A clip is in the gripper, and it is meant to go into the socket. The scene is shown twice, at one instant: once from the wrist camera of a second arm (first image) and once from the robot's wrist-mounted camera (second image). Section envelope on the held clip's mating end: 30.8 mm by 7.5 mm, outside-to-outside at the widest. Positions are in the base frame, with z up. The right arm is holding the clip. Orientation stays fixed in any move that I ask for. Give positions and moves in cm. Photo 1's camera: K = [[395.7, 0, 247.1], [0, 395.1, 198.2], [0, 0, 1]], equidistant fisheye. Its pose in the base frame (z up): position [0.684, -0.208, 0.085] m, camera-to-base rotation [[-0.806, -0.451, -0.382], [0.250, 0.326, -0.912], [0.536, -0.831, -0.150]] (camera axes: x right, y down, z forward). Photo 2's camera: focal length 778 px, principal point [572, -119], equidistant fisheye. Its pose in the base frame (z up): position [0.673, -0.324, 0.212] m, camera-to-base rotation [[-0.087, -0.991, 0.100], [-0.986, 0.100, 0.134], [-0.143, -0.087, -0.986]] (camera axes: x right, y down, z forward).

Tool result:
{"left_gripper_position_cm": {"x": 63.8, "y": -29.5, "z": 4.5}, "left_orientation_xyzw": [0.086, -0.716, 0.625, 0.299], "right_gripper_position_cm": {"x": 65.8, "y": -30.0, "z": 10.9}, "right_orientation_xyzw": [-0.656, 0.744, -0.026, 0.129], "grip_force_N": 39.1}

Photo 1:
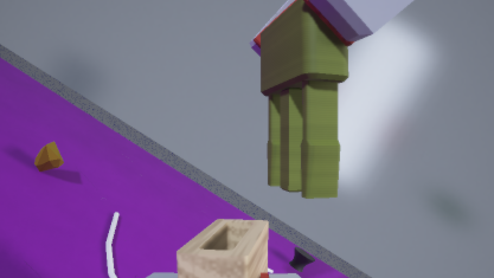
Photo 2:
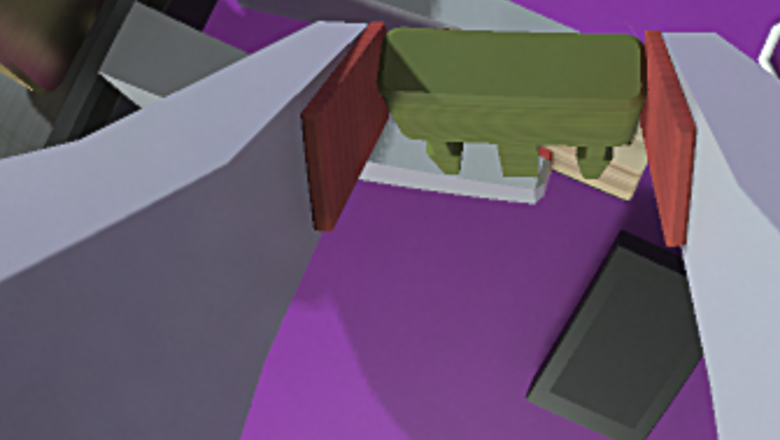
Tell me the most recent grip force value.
39.1 N

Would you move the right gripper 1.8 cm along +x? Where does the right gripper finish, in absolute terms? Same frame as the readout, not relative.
{"x": 67.6, "y": -30.0, "z": 10.9}
